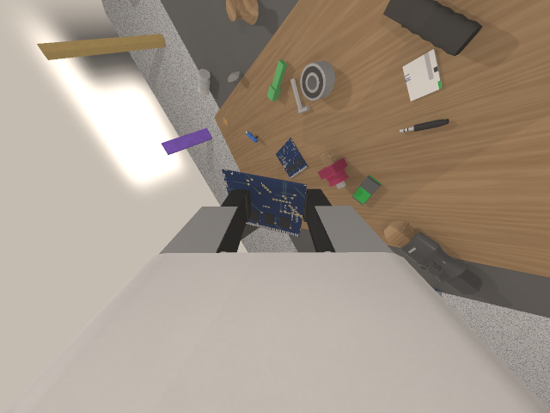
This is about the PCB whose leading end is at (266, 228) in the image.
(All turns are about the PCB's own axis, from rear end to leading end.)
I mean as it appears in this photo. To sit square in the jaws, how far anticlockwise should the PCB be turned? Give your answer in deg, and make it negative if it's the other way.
17
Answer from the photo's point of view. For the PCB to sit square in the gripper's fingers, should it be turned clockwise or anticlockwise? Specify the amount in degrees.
Anticlockwise, 17 degrees
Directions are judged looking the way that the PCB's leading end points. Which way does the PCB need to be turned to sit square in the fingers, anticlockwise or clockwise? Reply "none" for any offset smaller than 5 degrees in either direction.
Anticlockwise
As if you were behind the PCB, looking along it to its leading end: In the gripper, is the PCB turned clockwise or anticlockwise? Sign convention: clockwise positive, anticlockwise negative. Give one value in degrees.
17
